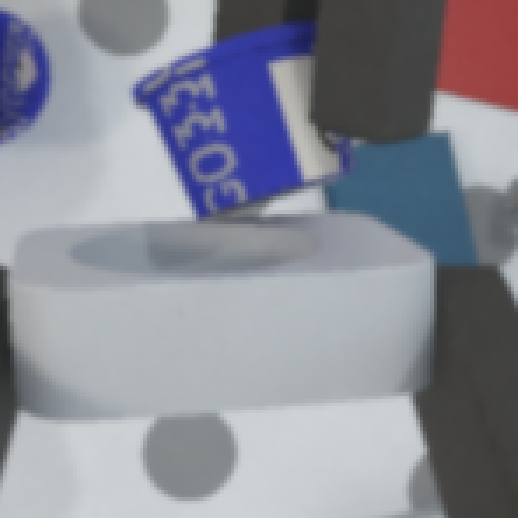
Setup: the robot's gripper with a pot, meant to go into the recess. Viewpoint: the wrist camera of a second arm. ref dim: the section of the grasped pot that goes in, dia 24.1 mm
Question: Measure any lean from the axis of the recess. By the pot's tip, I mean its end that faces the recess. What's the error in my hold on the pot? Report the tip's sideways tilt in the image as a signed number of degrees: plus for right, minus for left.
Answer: 16°
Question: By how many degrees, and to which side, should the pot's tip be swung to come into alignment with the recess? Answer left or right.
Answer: 16 degrees, left
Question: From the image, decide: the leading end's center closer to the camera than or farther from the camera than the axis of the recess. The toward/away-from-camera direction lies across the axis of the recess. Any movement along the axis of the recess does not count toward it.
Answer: farther
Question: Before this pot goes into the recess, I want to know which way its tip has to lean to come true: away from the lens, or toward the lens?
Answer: Away from the lens
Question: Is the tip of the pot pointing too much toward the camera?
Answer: Yes
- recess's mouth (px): (195, 246)
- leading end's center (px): (277, 195)
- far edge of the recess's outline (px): (199, 223)
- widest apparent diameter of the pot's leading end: 168 px
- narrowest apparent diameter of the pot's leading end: 10 px
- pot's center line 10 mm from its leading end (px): (256, 129)
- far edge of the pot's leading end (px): (279, 199)
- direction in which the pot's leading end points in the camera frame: [0.30, 0.95, -0.06]
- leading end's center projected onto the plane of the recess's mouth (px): (278, 226)
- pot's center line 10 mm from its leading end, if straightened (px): (275, 125)
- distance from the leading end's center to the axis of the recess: 17 mm
